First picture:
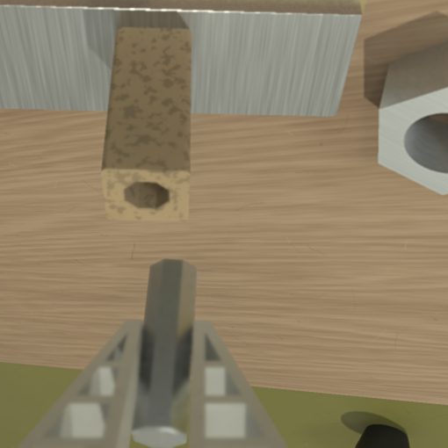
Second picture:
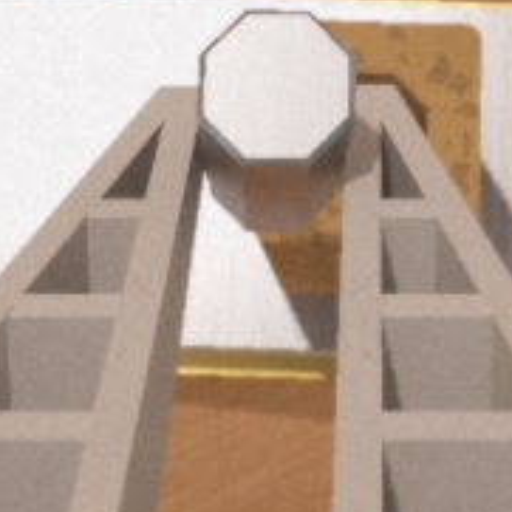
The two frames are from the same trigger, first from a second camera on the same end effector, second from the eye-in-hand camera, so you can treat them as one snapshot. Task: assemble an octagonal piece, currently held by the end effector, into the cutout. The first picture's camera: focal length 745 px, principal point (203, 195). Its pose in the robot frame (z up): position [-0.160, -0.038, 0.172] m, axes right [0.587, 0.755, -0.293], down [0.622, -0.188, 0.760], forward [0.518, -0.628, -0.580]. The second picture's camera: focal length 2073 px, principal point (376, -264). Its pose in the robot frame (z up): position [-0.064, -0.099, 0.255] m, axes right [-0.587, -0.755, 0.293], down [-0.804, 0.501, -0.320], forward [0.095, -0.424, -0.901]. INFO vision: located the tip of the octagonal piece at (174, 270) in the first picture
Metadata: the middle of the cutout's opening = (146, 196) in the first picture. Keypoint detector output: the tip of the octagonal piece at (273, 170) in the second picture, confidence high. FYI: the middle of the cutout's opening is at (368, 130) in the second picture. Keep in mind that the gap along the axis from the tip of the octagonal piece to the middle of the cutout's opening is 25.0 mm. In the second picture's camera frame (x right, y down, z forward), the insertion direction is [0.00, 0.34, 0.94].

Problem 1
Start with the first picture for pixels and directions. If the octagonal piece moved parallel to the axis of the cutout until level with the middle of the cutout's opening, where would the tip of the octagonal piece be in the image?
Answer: (176, 177)
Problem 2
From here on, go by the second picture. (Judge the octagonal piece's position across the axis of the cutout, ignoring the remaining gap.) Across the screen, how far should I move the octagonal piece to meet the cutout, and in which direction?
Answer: 7.5 mm to the right
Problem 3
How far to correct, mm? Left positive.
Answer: -7.5 mm
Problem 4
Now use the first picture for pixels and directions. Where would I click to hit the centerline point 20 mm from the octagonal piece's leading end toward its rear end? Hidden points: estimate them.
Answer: (166, 357)
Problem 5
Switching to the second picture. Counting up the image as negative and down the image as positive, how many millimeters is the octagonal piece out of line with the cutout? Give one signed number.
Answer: +7.3 mm
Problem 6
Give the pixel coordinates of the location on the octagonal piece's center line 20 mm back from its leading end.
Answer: (275, 128)
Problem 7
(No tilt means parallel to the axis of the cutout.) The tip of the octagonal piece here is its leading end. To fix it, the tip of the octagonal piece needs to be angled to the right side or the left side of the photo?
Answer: It needs to be angled to the right side.
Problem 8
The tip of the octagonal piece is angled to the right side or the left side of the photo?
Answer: It is angled to the left side.
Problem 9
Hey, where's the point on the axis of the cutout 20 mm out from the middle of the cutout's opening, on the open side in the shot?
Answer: (367, 90)
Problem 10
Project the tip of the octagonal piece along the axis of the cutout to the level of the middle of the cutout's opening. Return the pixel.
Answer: (286, 211)
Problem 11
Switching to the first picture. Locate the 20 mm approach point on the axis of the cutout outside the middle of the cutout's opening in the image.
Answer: (142, 267)
